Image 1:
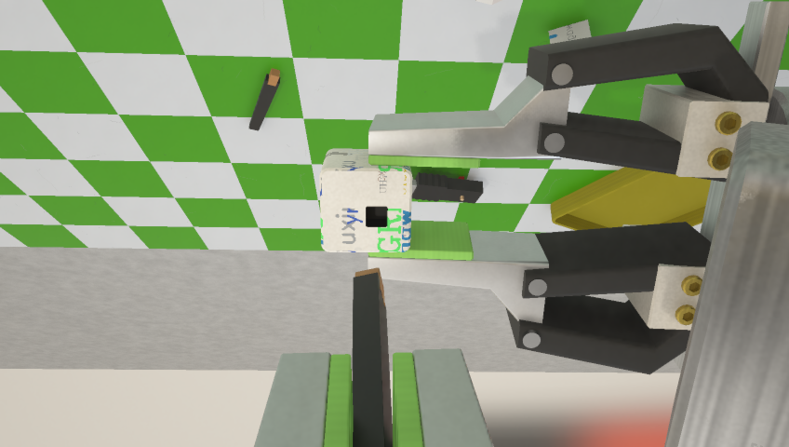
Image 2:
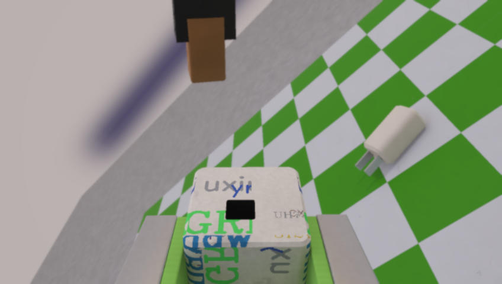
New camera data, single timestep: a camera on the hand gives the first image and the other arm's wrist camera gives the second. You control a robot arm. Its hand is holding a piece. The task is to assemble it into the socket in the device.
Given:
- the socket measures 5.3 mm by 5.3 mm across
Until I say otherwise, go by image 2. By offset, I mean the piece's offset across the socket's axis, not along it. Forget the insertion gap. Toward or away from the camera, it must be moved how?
Toward the camera

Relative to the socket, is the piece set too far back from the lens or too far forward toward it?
Too far back from the lens, 1.9 mm.

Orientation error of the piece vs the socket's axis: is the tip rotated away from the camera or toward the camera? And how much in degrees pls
Away, 0.9°

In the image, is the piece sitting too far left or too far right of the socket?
Left

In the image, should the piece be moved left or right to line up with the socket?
Right

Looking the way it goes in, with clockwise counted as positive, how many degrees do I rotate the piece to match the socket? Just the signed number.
+12.6

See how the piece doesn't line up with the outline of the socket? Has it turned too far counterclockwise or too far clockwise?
counterclockwise

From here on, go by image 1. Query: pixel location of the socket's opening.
(376, 216)

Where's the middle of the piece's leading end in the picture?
(369, 280)

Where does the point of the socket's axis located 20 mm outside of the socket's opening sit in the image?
(377, 249)

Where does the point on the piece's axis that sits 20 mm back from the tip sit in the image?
(370, 330)

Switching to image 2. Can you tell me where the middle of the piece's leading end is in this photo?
(206, 75)

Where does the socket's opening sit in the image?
(240, 209)

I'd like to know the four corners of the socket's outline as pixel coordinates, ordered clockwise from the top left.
(226, 199), (254, 199), (255, 219), (225, 219)

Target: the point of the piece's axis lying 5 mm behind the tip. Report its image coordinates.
(204, 42)

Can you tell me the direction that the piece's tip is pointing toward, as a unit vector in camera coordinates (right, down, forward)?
[-0.02, 0.84, 0.54]

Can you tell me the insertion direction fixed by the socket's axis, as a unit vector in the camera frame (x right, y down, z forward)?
[0.00, 0.85, 0.53]

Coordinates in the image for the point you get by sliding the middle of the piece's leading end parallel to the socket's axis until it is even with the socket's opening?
(214, 203)

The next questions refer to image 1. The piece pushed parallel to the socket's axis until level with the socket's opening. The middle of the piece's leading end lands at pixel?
(370, 235)
